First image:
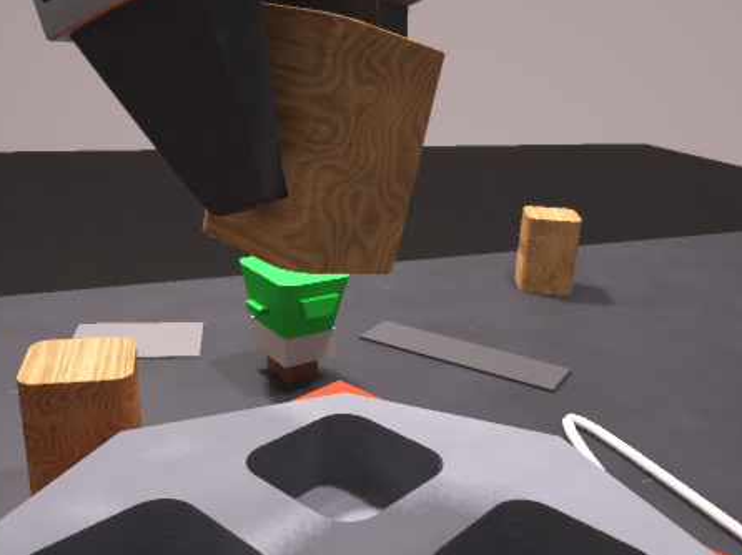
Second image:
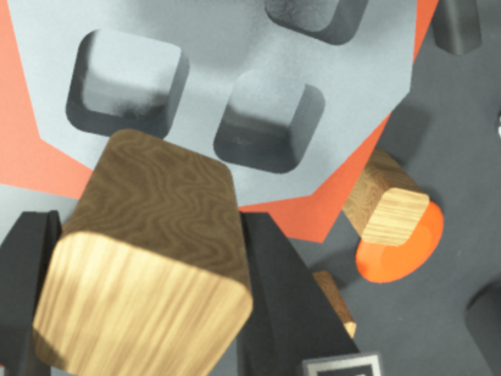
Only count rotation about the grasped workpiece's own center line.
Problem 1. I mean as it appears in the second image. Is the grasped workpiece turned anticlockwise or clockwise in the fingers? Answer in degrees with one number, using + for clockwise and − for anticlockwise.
17.7
